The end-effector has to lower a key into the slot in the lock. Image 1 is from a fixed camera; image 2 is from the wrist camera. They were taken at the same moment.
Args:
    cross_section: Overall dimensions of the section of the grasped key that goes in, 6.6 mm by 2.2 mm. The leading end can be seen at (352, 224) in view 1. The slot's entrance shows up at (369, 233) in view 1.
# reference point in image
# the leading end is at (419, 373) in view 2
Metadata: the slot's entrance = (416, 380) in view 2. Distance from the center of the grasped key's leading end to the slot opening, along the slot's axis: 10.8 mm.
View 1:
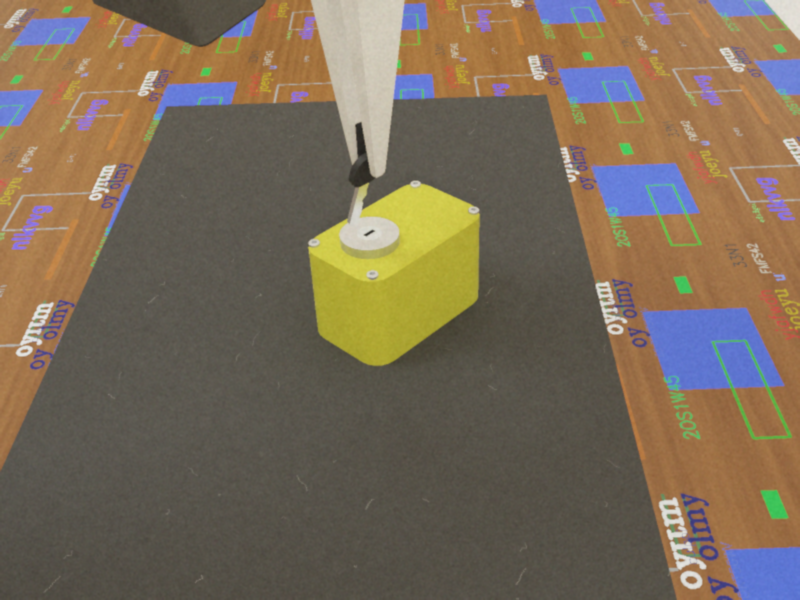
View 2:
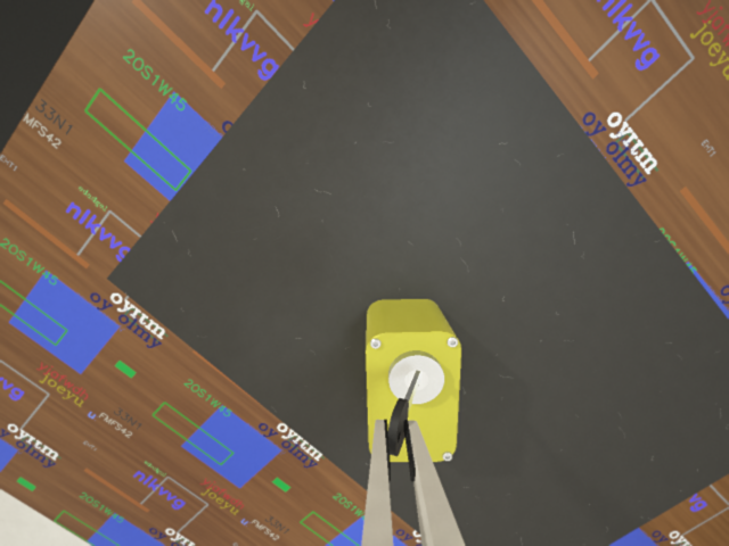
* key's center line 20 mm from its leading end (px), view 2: (409, 397)
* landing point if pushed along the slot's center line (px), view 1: (353, 242)
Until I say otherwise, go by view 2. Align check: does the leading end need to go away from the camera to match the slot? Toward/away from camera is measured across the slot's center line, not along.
yes
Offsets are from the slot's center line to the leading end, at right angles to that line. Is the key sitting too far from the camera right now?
No
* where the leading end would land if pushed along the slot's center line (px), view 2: (416, 361)
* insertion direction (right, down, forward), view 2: [0.02, -0.25, 0.97]
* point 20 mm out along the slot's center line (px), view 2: (422, 404)
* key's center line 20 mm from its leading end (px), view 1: (359, 196)
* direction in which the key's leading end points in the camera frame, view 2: [0.37, -0.24, 0.90]
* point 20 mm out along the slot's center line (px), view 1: (367, 198)
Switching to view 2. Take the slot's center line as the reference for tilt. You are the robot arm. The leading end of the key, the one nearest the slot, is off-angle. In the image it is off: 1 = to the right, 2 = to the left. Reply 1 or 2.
1
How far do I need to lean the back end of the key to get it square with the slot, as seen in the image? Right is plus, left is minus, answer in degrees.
20°
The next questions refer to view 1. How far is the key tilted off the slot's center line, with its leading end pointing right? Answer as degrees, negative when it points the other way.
-13
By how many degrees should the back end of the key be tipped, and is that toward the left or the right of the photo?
13°, toward the left.
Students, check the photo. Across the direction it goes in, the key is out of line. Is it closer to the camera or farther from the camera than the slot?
Closer
